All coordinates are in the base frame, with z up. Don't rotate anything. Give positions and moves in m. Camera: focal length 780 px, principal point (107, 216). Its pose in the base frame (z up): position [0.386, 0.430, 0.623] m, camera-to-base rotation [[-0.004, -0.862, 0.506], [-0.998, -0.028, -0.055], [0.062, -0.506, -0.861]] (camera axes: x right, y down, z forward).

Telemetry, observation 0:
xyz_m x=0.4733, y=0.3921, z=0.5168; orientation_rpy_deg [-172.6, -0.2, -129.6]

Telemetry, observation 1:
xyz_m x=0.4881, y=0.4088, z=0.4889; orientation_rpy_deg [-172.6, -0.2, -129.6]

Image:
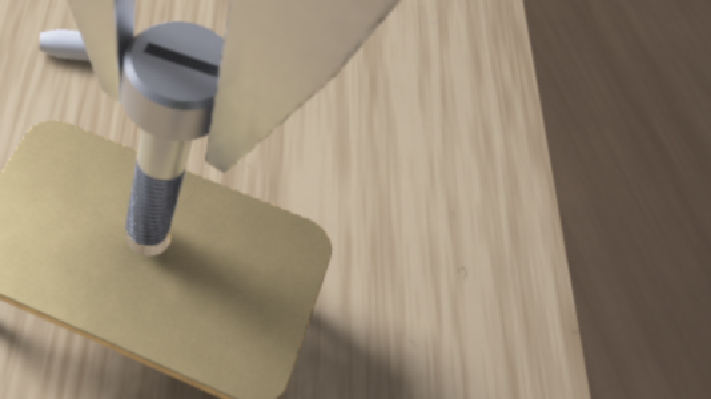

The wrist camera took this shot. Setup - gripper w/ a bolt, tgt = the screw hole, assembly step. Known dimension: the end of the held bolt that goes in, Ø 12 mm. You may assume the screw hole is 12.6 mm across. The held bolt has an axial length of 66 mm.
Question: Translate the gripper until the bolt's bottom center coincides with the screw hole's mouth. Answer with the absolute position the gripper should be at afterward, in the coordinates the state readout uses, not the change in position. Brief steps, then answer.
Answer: Now at x=0.4881, y=0.4088, z=0.4889
Move by x=0.0008, y=-0.0008, z=-0.0053
x: 0.4881 + 0.0008 = 0.4889
y: 0.4088 - 0.0008 = 0.4080
z: 0.4889 - 0.0053 = 0.4836
Answer: x=0.4889, y=0.4080, z=0.4836
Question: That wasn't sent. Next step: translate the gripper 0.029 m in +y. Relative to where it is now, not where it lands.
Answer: x=0.0000, y=0.0290, z=0.0000
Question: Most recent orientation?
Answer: [-172.6, -0.2, -129.6]
